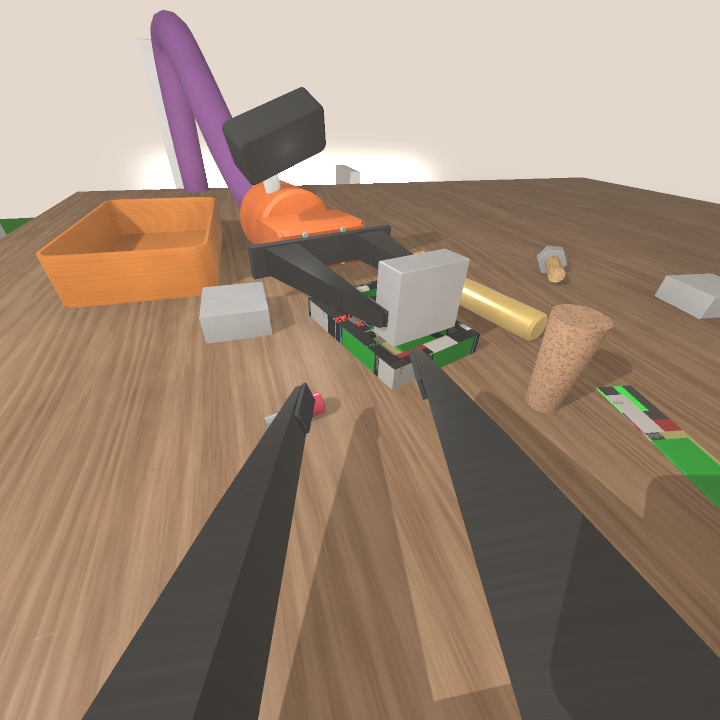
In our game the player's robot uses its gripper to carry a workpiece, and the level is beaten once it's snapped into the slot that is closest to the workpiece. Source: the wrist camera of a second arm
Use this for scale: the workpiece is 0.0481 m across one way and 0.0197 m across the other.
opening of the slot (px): [414, 332]
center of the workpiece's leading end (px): [414, 329]
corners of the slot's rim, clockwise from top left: [372, 335], [430, 315], [454, 329], [394, 352]
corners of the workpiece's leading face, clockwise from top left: [375, 332], [432, 314], [452, 326], [393, 346]
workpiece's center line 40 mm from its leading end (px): [424, 266]
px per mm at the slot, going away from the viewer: 0.8
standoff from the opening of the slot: 6 mm
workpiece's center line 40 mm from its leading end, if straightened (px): [423, 266]
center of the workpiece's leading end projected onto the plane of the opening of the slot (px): [413, 337]
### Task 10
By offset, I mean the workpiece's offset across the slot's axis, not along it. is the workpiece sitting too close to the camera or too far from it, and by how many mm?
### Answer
too close to the camera, 6 mm
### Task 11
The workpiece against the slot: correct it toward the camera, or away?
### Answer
away
